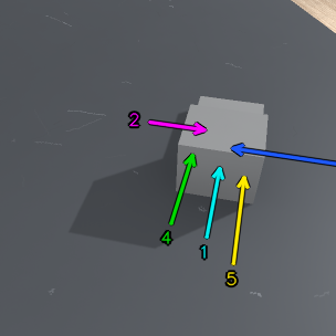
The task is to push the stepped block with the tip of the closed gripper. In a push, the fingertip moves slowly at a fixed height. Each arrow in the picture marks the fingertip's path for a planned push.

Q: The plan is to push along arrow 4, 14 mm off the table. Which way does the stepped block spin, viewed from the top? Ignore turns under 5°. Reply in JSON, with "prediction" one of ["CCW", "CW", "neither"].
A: {"prediction": "CW"}
